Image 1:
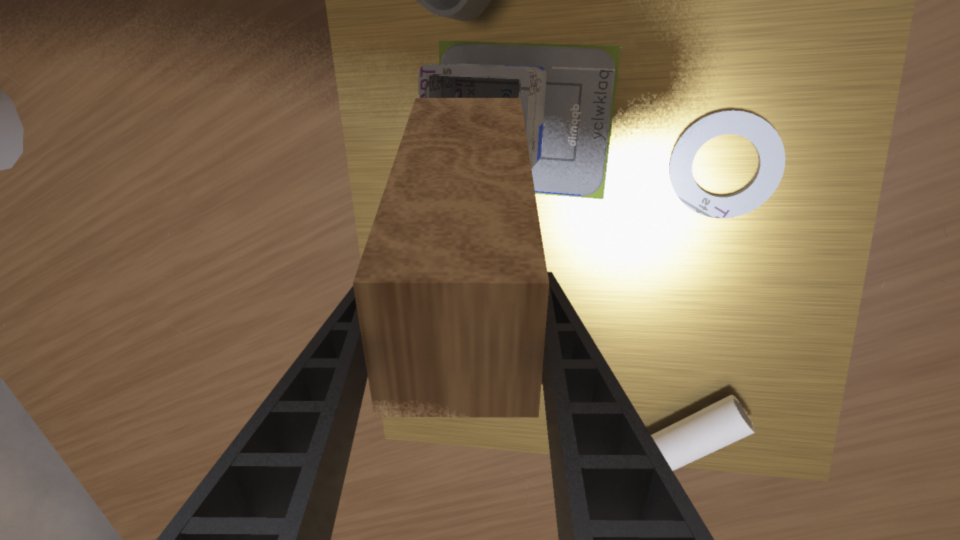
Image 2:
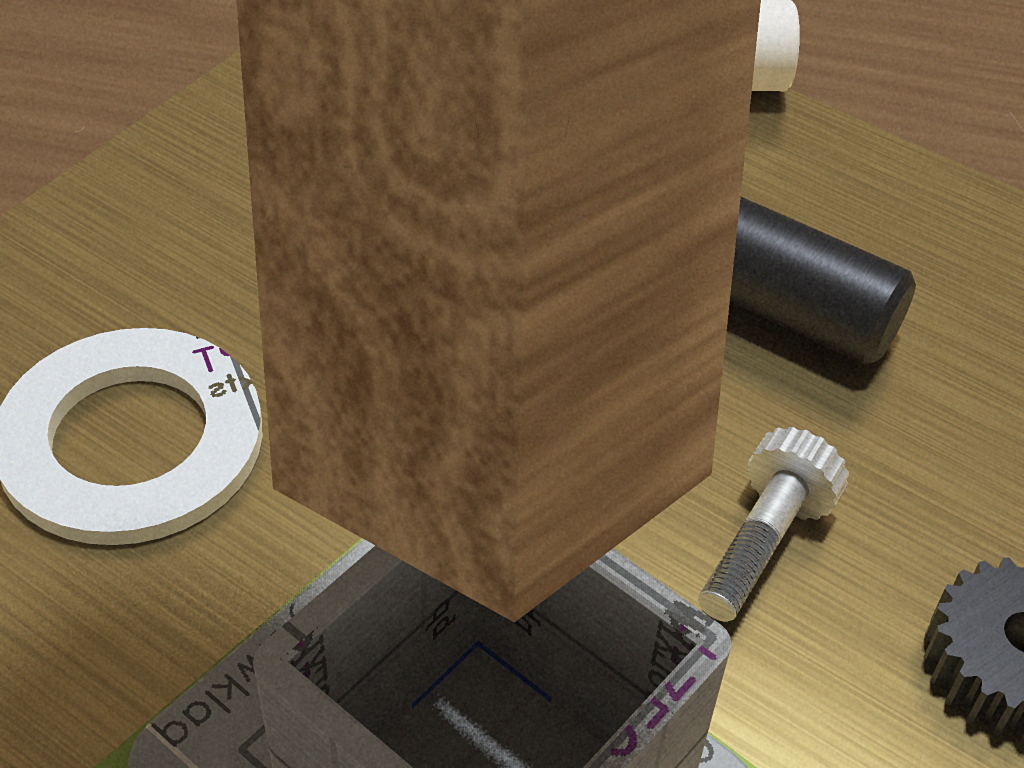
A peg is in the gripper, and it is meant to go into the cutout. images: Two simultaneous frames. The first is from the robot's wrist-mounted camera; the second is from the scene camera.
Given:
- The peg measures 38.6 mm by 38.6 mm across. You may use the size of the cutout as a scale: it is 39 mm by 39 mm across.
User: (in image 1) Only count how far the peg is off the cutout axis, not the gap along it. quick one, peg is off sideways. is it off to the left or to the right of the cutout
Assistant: to the right
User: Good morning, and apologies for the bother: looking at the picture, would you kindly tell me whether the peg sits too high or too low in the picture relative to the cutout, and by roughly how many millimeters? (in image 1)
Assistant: Too low, by 6 mm
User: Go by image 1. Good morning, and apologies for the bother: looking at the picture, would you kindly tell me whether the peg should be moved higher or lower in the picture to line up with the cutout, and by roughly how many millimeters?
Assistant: Higher, by 6 mm
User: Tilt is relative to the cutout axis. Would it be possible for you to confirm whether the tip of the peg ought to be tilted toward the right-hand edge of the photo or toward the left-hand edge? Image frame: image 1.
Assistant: It ought to be tilted toward the right-hand edge.
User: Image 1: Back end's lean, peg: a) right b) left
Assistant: a
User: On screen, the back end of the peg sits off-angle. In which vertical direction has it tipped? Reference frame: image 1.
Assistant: Down
